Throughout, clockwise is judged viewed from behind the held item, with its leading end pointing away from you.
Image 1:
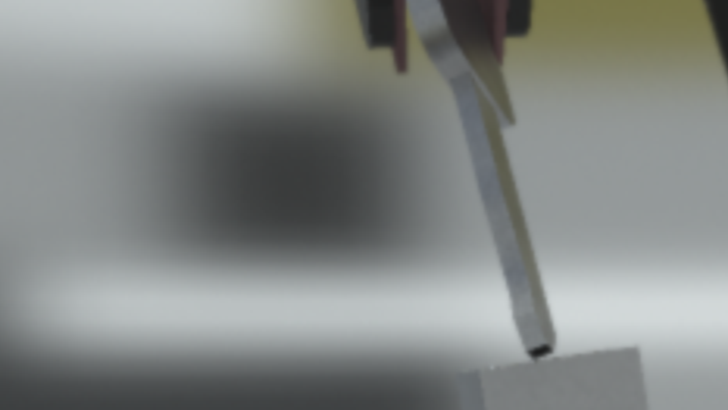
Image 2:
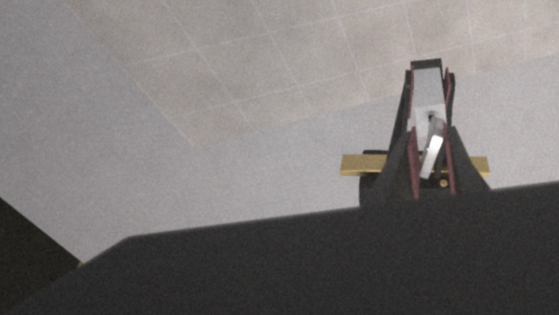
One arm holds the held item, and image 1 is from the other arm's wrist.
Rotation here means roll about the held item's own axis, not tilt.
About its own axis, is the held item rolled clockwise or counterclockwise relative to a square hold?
clockwise

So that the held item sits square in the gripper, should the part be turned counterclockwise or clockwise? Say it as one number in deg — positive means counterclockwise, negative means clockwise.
26
